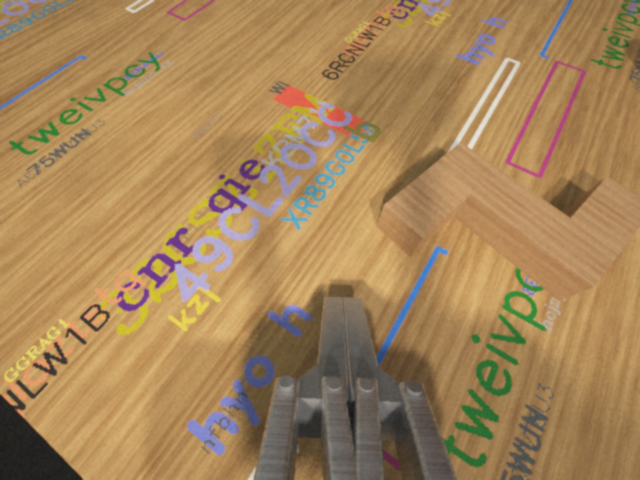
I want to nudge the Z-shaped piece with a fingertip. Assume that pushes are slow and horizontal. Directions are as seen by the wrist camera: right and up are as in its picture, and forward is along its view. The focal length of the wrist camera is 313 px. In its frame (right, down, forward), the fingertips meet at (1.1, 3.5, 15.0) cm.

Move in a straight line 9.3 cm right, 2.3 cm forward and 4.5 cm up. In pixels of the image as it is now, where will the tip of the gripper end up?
(507, 222)

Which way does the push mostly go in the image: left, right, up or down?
right

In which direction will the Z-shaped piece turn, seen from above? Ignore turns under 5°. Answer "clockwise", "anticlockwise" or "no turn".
no turn

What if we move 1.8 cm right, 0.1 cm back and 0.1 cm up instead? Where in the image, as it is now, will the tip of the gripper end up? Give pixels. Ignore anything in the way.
(379, 311)

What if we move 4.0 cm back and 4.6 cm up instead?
(349, 210)
